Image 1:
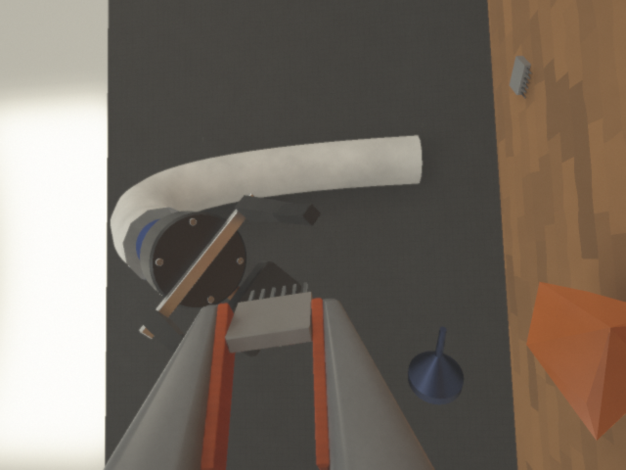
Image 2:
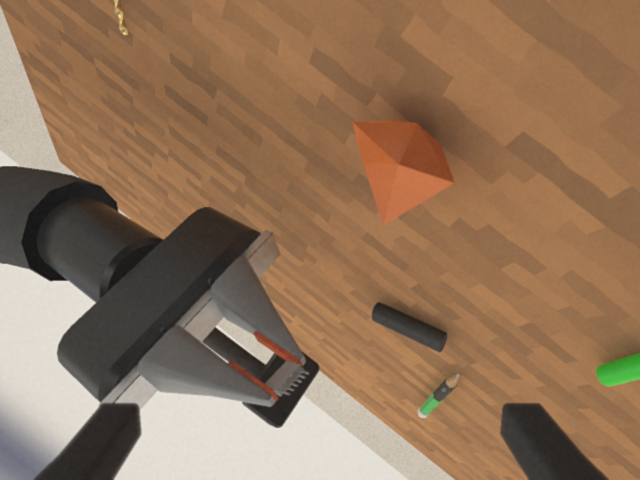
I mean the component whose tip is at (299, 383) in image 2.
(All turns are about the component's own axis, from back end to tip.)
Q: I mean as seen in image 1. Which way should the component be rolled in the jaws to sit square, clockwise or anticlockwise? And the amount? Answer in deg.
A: 6 degrees clockwise
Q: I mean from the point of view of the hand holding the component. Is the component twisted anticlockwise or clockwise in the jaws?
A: anticlockwise
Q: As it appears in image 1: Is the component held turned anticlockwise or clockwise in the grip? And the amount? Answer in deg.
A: 6 degrees anticlockwise
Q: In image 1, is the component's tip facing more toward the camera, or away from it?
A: away
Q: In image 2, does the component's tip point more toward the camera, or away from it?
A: toward
